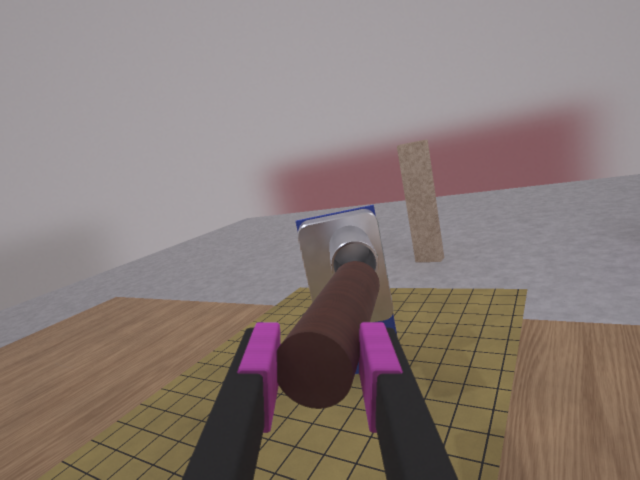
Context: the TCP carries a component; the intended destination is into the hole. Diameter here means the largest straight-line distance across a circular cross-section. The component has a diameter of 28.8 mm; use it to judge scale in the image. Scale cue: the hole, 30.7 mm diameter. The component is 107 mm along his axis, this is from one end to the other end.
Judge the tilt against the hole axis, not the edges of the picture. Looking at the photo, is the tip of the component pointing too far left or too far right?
It's pointing too far right.

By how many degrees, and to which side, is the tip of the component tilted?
11.7° to the right

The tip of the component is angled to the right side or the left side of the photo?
It is angled to the right side.

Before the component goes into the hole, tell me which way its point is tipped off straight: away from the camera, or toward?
Away

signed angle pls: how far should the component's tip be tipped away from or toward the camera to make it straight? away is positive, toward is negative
-6.0°

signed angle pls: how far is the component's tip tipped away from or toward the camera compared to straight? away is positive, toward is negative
+6.0°

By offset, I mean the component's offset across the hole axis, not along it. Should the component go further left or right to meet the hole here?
right

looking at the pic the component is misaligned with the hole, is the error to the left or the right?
to the left
